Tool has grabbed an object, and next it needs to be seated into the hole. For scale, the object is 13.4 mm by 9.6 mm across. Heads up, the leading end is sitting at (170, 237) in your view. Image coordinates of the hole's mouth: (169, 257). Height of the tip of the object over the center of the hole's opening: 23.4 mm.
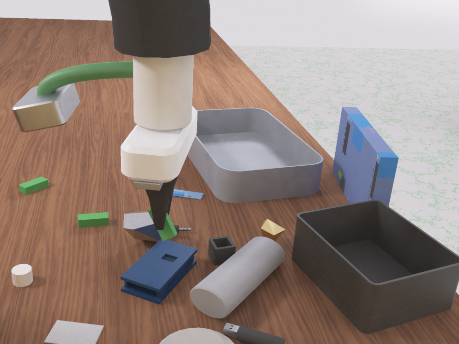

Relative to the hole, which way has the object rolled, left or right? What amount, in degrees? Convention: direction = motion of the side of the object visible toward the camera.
Unclear from this view: somewhere between 6 degrees left and 25 degrees right. I'd look again from closer, or from another side.
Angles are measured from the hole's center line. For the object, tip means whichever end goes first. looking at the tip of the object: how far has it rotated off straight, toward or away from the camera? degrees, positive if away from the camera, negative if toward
-23°
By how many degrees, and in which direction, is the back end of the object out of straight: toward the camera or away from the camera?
23°, away from the camera
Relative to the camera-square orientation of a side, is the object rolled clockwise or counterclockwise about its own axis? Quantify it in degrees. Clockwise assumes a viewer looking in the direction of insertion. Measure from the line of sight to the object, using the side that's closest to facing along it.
Hard to tell from this view: probably between 26 degrees clockwise and 5 degrees counterclockwise. A closer look or another angle would help.
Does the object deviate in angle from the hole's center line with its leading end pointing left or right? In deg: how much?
right, 27 degrees
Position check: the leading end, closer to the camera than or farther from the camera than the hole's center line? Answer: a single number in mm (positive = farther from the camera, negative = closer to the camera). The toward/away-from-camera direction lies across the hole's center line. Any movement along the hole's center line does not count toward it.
-0.4
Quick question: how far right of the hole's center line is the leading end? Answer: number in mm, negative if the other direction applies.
0.6
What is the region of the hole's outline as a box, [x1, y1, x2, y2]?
[160, 253, 178, 262]
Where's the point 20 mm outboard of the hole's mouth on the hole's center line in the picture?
(169, 240)
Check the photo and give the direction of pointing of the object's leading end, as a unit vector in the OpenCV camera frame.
[0.43, 0.90, 0.08]
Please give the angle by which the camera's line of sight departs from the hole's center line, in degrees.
56 degrees
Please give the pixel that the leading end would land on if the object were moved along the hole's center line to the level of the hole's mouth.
(170, 258)
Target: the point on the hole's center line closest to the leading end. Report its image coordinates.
(169, 237)
